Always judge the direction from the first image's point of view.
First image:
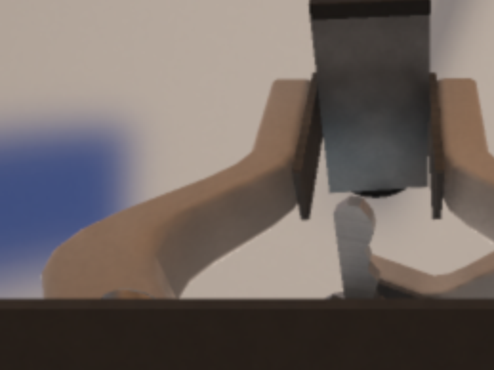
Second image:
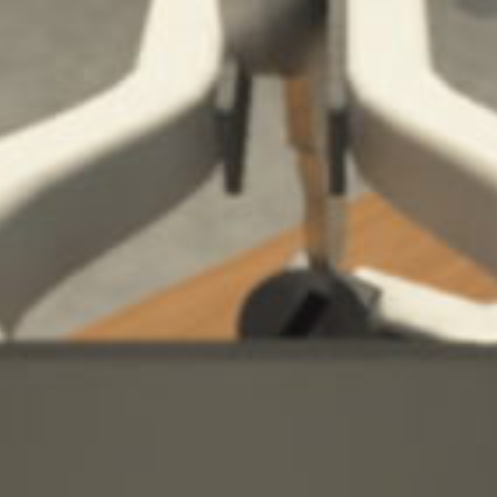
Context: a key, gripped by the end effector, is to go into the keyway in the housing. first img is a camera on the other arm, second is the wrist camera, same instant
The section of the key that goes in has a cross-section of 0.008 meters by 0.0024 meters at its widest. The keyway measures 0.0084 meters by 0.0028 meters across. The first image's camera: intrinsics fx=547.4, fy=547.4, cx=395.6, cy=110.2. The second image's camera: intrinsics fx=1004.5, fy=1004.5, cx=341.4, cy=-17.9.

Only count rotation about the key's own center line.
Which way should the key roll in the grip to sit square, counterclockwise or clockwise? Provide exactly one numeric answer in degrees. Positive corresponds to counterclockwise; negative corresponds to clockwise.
-13
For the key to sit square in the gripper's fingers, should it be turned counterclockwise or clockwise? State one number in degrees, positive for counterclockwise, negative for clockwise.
-13
